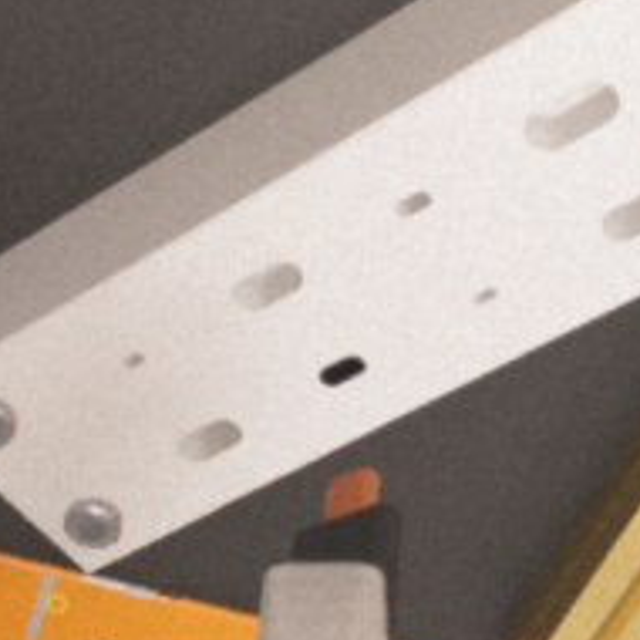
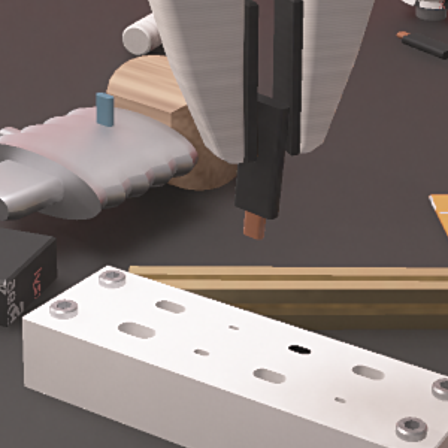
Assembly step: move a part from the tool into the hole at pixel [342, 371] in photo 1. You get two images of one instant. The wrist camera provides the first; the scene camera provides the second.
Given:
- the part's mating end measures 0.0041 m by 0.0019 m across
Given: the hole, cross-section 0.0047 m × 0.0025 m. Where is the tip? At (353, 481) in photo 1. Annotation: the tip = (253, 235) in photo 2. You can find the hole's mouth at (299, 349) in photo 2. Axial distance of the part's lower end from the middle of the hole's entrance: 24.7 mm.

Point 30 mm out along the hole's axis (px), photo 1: (329, 621)
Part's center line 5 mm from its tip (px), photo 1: (348, 529)
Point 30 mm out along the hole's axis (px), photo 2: (308, 204)
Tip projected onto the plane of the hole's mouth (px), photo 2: (248, 355)
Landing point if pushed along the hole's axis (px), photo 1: (362, 280)
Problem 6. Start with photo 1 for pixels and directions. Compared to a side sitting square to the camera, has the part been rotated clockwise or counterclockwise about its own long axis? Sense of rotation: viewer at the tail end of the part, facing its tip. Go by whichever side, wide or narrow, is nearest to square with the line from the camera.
Counterclockwise
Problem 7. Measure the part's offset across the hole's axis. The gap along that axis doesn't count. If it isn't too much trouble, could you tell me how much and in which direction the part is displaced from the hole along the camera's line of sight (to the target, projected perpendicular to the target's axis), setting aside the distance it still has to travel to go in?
10 mm toward the camera
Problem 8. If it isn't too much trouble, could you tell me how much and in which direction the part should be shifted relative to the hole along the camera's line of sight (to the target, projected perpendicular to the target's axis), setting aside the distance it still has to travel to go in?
10 mm away from the camera
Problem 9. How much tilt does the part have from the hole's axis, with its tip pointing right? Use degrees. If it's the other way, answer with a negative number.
2.6
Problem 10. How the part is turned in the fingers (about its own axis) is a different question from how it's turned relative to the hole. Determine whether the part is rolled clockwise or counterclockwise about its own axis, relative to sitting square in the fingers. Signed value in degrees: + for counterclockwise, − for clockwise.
30.6
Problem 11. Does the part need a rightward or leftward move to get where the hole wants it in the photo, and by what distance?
Leftward, 1 mm
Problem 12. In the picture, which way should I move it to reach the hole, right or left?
left
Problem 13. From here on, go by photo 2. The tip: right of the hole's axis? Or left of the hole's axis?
Left
